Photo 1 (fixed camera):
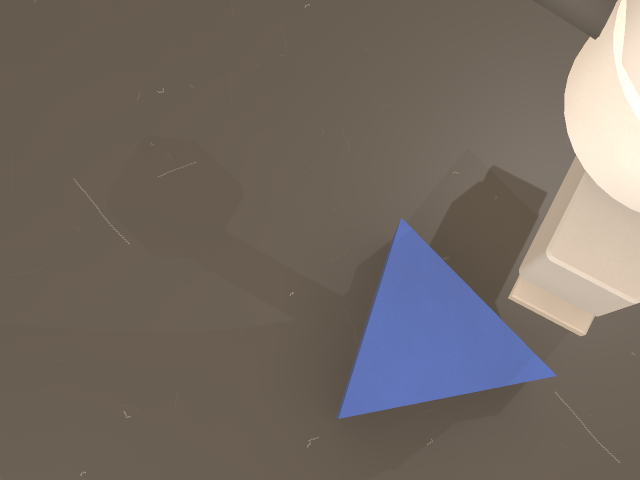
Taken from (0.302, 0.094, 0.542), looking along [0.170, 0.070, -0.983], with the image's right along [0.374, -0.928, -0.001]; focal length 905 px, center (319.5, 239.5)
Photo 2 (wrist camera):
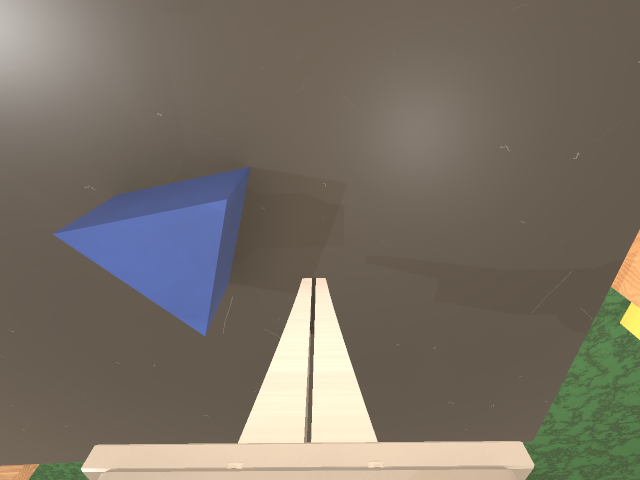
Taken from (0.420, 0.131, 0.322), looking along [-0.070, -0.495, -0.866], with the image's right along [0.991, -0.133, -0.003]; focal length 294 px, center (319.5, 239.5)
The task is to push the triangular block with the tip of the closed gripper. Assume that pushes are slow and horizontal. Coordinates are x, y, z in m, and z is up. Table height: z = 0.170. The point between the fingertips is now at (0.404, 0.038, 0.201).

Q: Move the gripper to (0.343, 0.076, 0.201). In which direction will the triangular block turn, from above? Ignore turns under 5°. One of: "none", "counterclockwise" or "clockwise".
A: counterclockwise

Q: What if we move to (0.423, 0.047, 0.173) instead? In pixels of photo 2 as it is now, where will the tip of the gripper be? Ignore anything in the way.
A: (344, 234)

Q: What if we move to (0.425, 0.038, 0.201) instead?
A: (354, 276)
